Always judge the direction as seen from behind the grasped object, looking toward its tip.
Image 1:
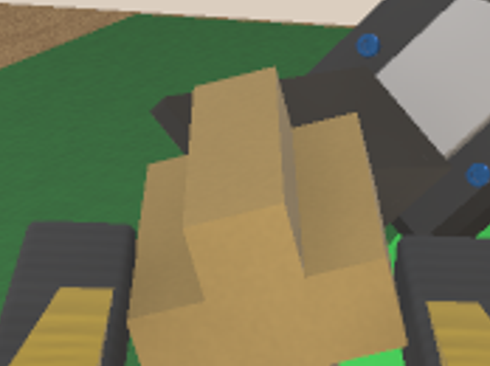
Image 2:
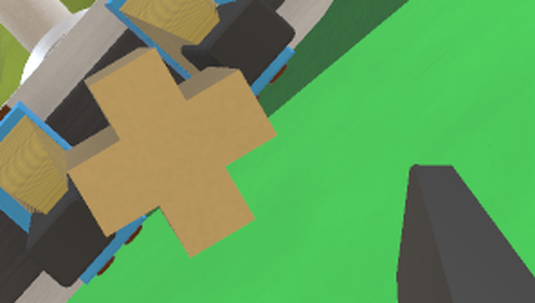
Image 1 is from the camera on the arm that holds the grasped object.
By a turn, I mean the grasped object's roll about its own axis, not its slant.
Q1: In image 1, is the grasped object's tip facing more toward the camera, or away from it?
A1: away

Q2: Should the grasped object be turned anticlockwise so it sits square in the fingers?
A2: no
